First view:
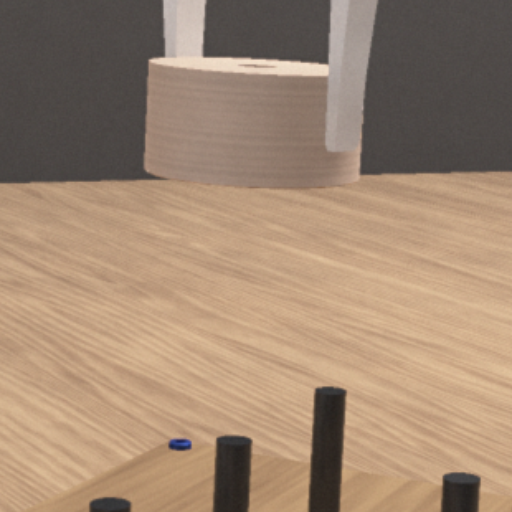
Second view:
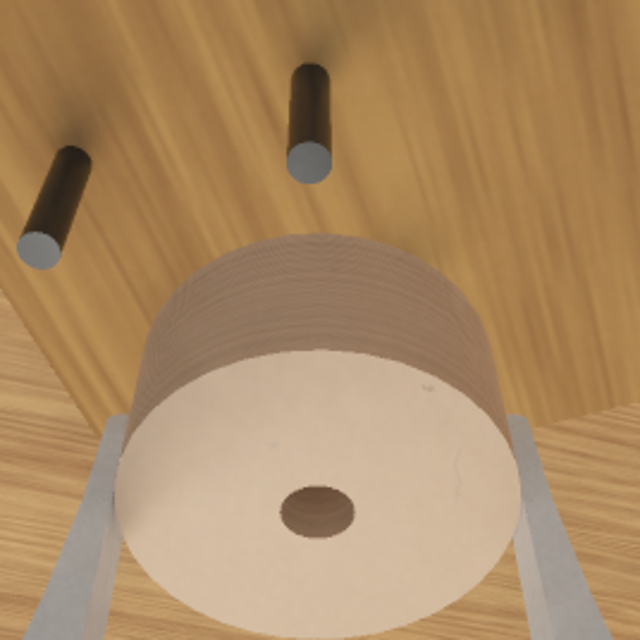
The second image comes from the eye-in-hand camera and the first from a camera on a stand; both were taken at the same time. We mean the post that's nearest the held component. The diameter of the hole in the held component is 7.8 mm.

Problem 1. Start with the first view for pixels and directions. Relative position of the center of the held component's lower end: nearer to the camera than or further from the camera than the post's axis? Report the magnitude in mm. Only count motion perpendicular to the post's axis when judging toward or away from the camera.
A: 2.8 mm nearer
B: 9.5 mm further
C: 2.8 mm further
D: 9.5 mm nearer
C

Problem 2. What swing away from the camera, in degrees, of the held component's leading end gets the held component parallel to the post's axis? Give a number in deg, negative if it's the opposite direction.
0.0

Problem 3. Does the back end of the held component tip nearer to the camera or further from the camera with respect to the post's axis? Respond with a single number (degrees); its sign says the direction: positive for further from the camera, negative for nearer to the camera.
0.0

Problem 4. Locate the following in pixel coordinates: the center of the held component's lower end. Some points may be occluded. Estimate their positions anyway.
(252,174)

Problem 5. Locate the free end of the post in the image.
(234,440)

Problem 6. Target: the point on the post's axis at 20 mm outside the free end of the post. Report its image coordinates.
(239,340)

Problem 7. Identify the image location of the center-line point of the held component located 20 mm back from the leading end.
(257,72)

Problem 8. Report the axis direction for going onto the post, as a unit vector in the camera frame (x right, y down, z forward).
[-0.06, 0.99, 0.11]

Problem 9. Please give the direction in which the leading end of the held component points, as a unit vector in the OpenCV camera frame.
[-0.06, 0.99, 0.11]

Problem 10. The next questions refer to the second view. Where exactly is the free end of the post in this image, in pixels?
(309,163)

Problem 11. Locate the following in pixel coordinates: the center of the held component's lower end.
(317,385)

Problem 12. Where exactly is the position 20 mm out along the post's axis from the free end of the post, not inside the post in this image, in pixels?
(308,228)

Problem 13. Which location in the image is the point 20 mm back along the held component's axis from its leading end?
(317,504)

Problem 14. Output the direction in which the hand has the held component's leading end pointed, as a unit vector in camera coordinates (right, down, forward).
[0.00, -0.65, 0.76]

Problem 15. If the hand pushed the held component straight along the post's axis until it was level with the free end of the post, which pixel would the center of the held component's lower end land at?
(317,178)

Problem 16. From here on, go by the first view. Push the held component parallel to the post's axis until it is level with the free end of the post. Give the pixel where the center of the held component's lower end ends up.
(239,436)
